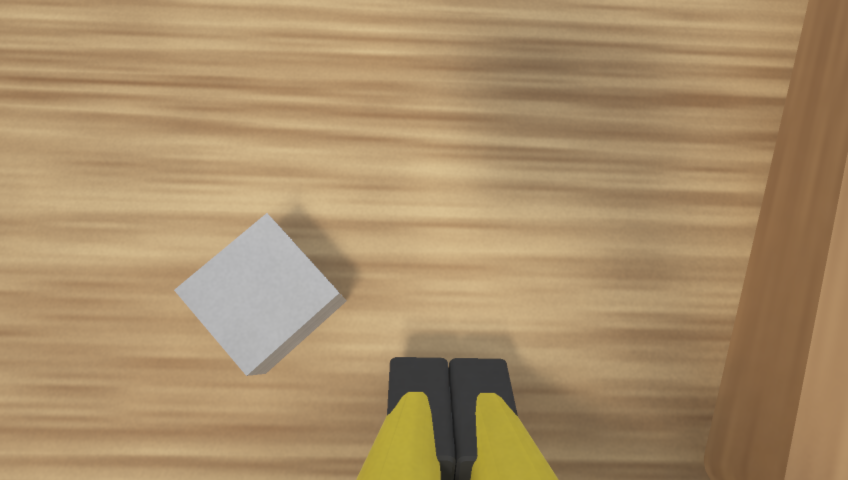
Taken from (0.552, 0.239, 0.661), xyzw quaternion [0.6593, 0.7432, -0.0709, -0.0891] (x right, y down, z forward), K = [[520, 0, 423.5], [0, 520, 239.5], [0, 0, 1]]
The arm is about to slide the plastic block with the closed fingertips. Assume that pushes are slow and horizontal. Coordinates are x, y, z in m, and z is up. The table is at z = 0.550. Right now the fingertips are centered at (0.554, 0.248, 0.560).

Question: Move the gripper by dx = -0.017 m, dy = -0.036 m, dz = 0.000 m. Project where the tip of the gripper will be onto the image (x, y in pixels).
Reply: (275, 263)

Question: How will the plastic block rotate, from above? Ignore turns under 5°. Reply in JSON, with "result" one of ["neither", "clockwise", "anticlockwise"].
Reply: {"result": "anticlockwise"}

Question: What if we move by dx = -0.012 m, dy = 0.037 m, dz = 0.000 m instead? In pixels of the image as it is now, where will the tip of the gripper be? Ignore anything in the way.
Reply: (641, 336)

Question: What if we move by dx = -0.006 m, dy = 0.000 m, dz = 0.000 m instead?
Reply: (450, 343)
